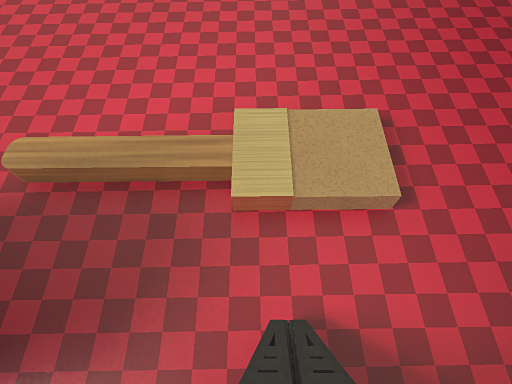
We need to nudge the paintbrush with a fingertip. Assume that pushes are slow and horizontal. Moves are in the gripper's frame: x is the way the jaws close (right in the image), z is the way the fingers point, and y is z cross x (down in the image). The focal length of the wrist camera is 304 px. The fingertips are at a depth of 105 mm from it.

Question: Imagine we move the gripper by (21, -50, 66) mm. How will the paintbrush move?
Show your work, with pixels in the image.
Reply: The push goes from (287, 326) to (322, 139).
In the image, it goes mostly up.
The center of mass is at (237, 157).
The push's line passes right of the center of mass.
Pushing up, right of the center of mass, turns it counterclockwise.
Answer: It slides, and turns counterclockwise by about 20° (seen from above).
